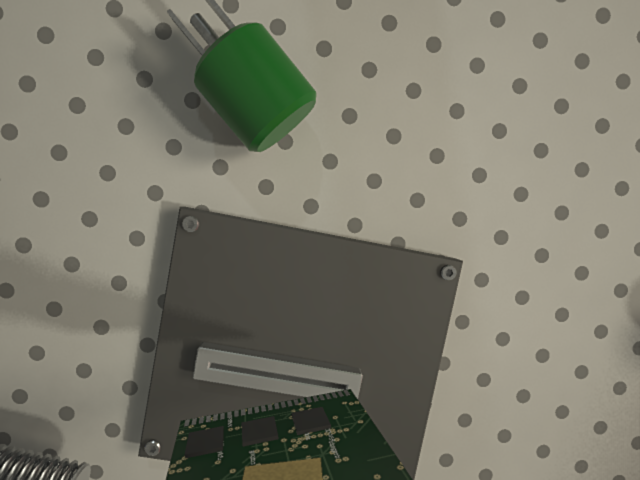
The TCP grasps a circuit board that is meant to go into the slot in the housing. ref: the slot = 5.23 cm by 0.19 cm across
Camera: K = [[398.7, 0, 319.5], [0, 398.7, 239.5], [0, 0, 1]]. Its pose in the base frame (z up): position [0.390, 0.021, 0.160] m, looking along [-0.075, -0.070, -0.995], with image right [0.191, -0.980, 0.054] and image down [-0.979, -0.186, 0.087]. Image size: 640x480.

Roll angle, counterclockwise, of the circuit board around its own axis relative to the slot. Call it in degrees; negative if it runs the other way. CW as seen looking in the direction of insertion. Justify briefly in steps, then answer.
Across its leading end, its midline runs from (183, 422) to (348, 391)
Matched to the slot, that would run from (184, 399) to (347, 412)
So it's rolled about 16° counterclockwise
Final answer: 16

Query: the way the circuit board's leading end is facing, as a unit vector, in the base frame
[-0.06, 0.15, -0.99]

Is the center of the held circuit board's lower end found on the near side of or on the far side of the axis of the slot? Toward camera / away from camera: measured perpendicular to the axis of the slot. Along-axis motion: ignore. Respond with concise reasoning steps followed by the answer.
Leading end at (269, 406), slot at (278, 377)
Gap along the axis ≈ 27.5 mm
Pushed straight in, it lands at (274, 369)
Its miss has a component of 7.1 px to the near side
Scale that way ≈ 2.58 px/mm
Offset = 7.1 / 2.58 = 2.8 mm
Final answer: near side

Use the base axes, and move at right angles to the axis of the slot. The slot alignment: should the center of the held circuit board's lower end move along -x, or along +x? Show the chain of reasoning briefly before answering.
Move right ≈ 1.8 mm, along [0.06, -1.00, 0.00]
Move to the far side ≈ 2.8 mm, along [-1.00, -0.06, 0.00]
x: 1.8 × 0.06 + 2.8 × -1.0 = -2.7 mm
Final answer: -x

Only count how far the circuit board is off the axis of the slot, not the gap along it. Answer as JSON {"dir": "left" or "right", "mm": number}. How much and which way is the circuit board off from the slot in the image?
{"dir": "left", "mm": 1.8}

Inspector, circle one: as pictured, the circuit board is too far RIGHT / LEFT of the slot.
Left

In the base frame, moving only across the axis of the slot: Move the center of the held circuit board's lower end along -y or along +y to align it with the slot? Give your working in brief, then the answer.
Move right ≈ 1.8 mm, along [0.06, -1.00, 0.00]
Move to the far side ≈ 2.8 mm, along [-1.00, -0.06, 0.00]
y: 1.8 × -1.0 + 2.8 × -0.06 = -2.0 mm
Final answer: -y

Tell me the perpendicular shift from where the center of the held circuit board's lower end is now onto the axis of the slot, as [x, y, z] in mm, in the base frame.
[-2.7, -2.0, 0.0]

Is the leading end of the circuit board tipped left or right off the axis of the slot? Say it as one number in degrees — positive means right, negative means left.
-9

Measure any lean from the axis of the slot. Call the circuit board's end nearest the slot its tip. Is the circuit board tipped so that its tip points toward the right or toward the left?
Its tip points toward the left.

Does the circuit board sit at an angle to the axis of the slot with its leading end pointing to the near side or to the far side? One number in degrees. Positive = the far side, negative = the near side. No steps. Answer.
3

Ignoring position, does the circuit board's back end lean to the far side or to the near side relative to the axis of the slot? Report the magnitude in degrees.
near side, 3 deg

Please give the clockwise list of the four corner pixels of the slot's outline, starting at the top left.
(210, 363), (346, 385), (345, 390), (209, 368)

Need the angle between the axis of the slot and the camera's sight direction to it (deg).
24 deg

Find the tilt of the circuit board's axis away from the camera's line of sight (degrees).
26 deg

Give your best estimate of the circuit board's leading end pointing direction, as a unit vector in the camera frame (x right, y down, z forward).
[-0.21, -0.06, 0.98]

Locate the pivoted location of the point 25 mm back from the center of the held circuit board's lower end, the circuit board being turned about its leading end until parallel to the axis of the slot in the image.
(262, 457)
